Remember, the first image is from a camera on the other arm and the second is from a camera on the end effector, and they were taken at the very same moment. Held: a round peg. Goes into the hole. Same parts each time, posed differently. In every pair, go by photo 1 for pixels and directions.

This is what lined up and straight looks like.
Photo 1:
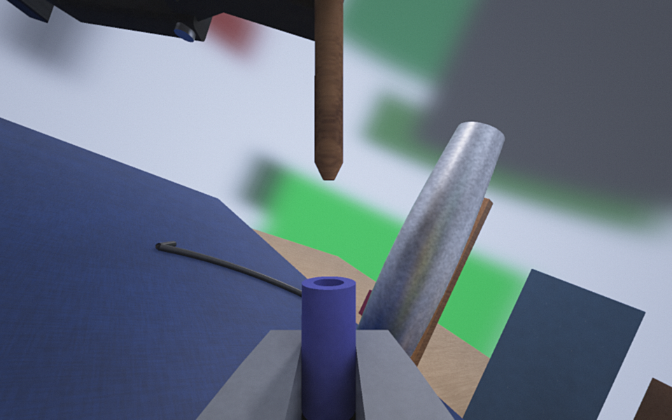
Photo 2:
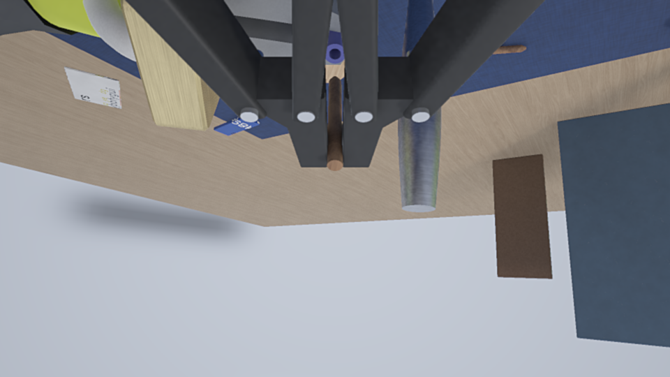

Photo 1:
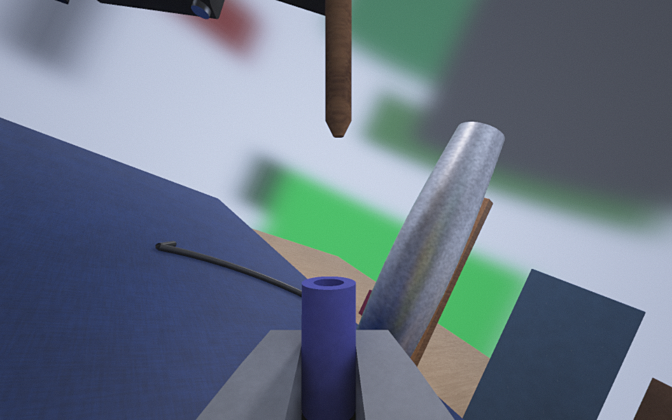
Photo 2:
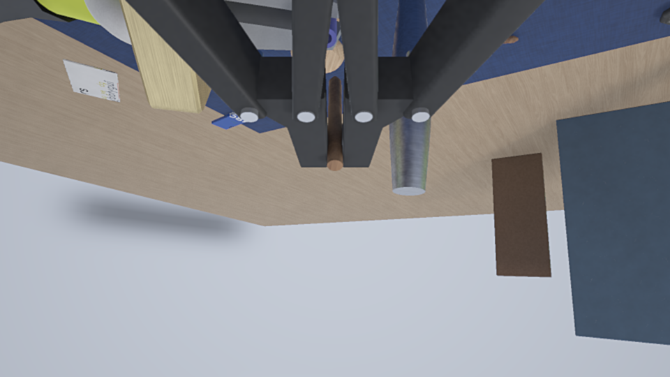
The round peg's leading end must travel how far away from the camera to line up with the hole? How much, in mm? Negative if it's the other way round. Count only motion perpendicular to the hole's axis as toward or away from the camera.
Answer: -4.3
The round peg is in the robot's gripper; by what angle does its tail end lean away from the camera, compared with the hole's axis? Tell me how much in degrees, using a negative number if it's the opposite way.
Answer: 0
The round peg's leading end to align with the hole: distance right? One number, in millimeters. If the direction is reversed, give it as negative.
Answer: -1.8
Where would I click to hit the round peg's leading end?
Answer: [338, 136]
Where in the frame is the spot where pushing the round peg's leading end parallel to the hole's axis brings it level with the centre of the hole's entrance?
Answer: [338, 276]
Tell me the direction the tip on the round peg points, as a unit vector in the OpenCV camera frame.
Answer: [0.00, 1.00, -0.02]
